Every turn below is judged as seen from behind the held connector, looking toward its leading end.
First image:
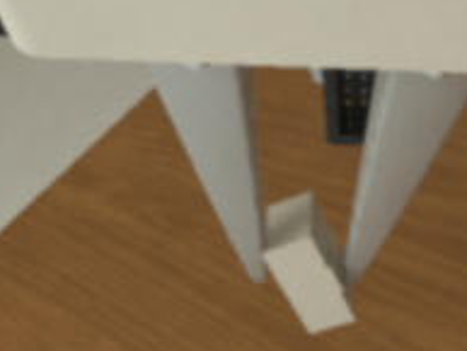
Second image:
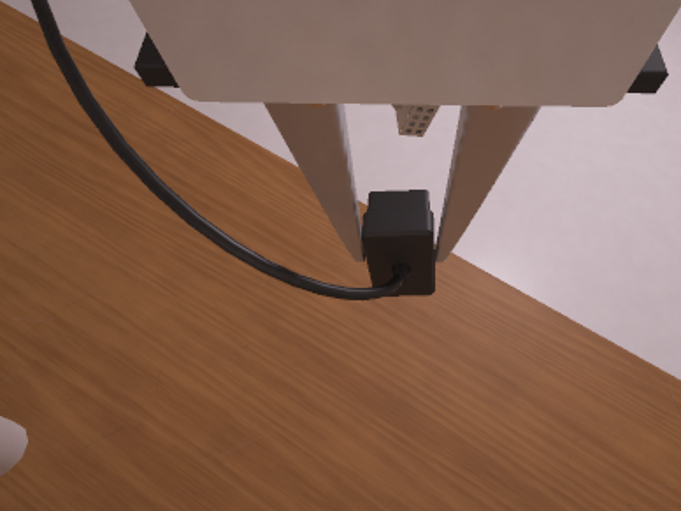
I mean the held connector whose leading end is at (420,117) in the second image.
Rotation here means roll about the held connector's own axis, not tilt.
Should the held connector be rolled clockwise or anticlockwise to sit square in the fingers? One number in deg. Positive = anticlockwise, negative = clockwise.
-25
